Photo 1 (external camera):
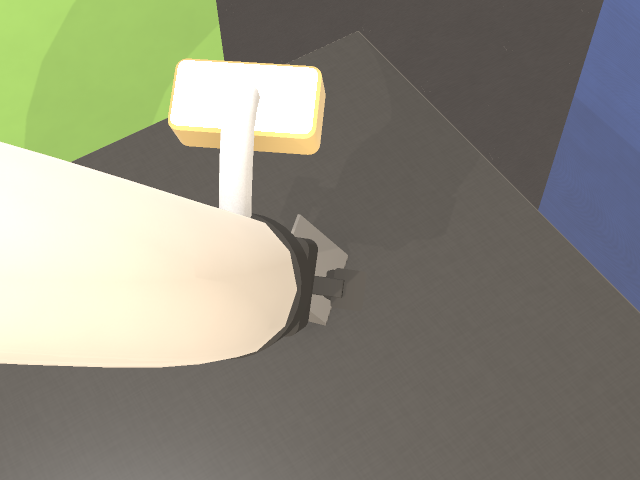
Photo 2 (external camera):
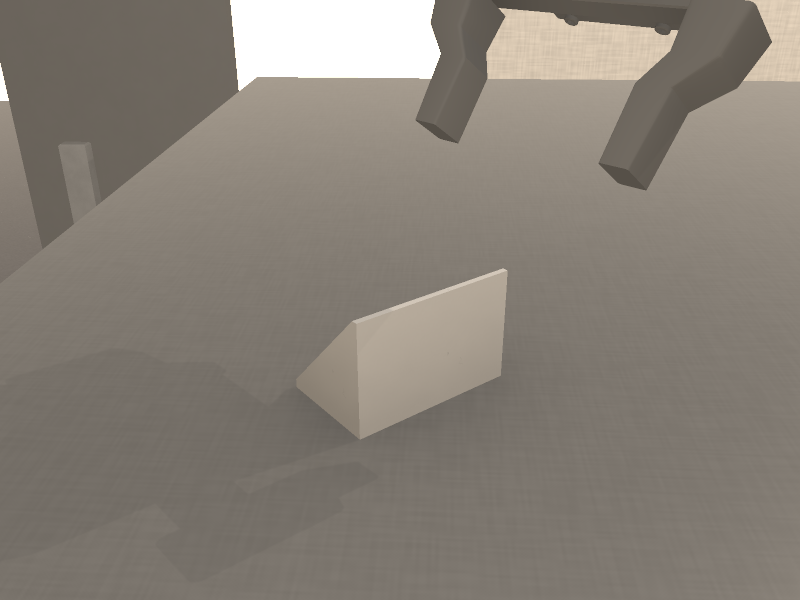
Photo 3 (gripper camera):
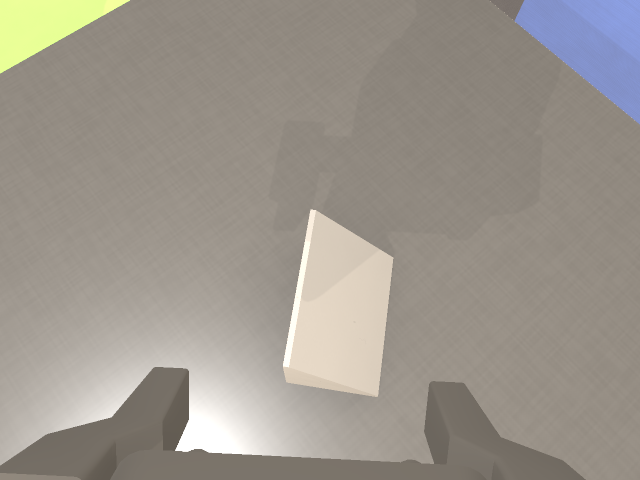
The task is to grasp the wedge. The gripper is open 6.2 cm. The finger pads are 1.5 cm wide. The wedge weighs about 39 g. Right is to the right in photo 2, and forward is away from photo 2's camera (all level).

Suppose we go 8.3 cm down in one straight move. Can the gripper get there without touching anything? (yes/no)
no
